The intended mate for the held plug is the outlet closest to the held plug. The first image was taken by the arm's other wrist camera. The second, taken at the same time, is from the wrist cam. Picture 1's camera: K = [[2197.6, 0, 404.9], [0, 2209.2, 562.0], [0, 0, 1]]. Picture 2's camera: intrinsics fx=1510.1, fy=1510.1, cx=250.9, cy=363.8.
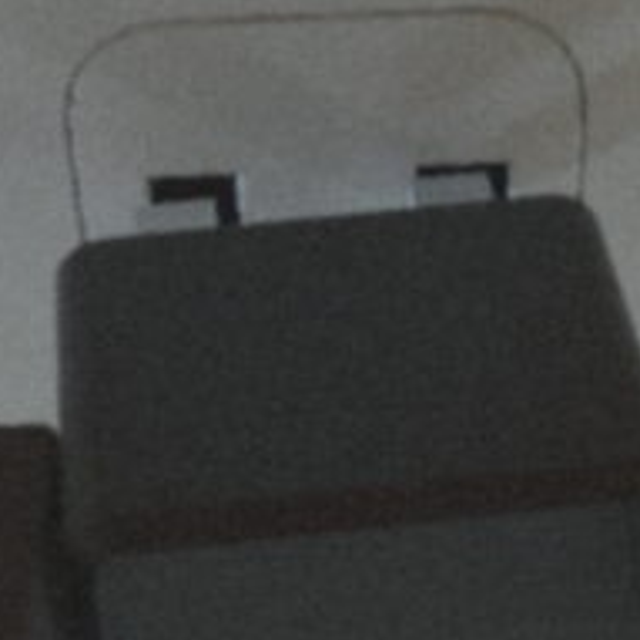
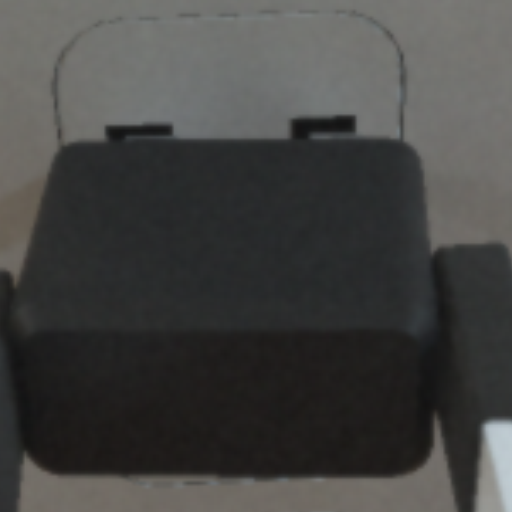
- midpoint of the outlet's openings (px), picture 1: [330, 198]
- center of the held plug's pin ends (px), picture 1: [312, 207]
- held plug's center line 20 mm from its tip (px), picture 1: [339, 359]
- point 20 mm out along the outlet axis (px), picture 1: [336, 346]
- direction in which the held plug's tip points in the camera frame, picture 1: [-0.13, -0.68, 0.72]
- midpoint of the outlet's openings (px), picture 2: [231, 141]
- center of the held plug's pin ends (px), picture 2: [244, 147]
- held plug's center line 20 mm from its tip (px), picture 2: [236, 239]
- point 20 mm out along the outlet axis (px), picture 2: [238, 234]
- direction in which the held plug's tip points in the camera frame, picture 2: [0.04, -0.61, 0.79]
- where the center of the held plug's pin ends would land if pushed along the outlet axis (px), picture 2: [244, 141]
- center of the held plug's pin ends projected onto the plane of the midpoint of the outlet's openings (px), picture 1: [311, 198]
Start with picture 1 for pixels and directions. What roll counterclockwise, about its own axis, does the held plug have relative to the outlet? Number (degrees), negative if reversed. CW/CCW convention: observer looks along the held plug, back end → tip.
0
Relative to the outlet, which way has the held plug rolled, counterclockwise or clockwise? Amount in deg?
0 degrees
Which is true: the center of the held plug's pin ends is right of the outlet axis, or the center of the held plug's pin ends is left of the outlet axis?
left
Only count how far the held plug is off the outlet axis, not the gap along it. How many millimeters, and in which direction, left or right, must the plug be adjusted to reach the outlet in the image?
1 mm, right
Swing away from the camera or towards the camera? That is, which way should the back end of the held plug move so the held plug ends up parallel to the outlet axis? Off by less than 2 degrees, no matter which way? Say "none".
none
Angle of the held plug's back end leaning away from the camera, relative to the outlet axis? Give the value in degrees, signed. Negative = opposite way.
1
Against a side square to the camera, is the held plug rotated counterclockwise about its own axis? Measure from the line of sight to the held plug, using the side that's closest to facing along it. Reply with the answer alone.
no
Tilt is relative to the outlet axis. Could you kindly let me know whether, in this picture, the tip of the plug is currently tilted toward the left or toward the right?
The tip is tilted toward the left.
